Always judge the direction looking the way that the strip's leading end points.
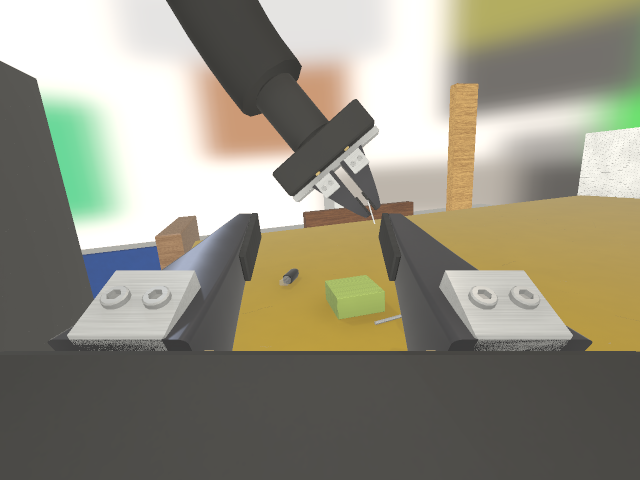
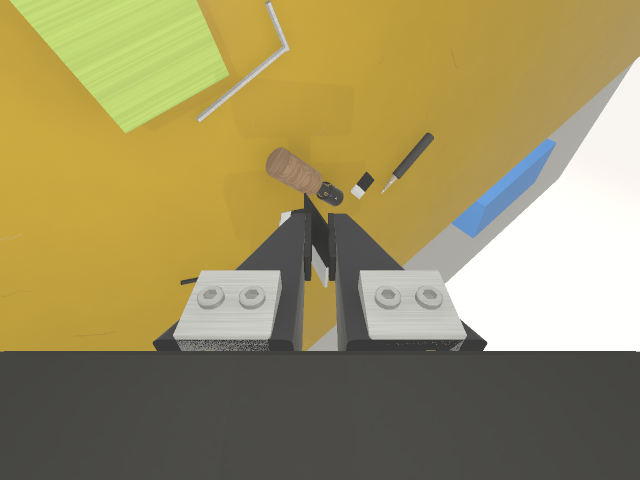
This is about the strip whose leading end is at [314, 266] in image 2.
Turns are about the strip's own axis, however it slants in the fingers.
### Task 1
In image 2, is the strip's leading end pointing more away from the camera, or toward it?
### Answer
away
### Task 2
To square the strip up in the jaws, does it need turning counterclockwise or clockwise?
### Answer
clockwise
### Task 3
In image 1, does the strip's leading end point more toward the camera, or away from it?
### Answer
toward
